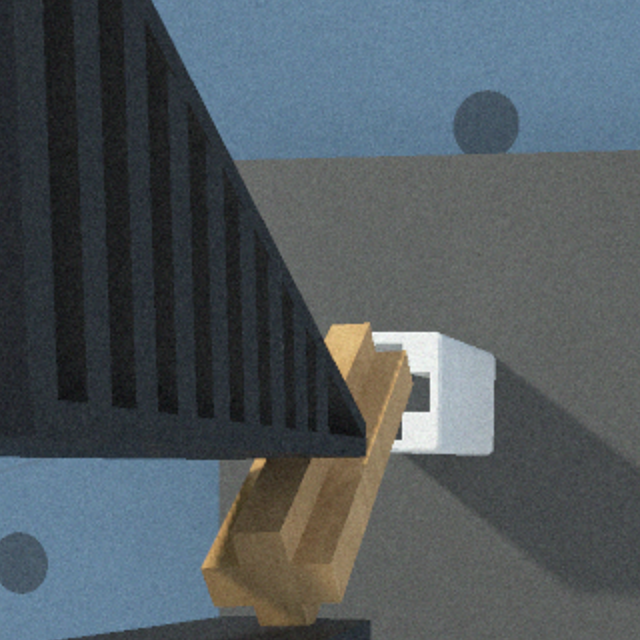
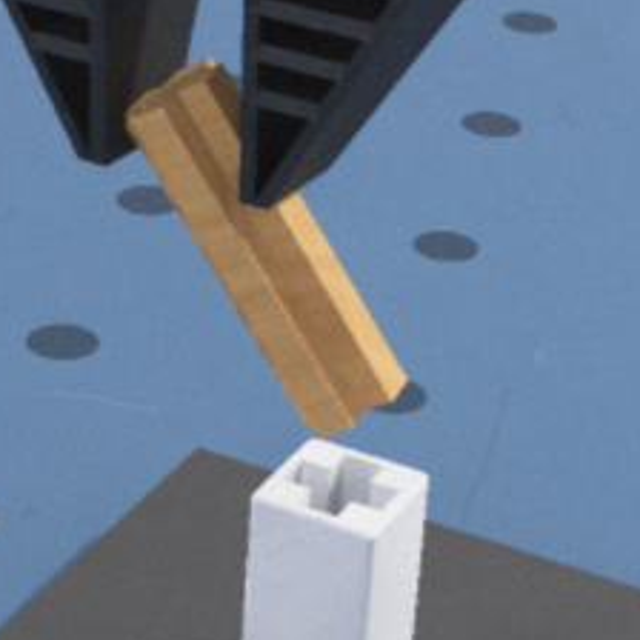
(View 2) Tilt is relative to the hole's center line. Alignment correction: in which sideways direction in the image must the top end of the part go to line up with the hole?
Right
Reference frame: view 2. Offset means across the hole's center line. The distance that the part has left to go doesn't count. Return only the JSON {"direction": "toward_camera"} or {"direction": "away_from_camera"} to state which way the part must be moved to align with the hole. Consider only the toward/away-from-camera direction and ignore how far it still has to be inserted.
{"direction": "away_from_camera"}
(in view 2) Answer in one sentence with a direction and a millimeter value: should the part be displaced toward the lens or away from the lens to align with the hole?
It should be displaced 2.2 mm away from the lens.
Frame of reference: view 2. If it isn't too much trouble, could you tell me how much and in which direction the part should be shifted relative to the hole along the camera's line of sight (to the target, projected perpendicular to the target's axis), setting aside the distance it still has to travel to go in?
2.2 mm away from the camera
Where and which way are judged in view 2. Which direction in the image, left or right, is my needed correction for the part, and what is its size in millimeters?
Left, 1.0 mm
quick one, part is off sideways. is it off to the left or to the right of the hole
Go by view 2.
to the right
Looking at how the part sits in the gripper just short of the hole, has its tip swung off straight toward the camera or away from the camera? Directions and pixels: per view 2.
Its tip has swung 7° toward the camera.
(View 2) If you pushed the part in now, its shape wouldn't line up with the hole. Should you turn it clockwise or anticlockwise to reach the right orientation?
Turn it clockwise.
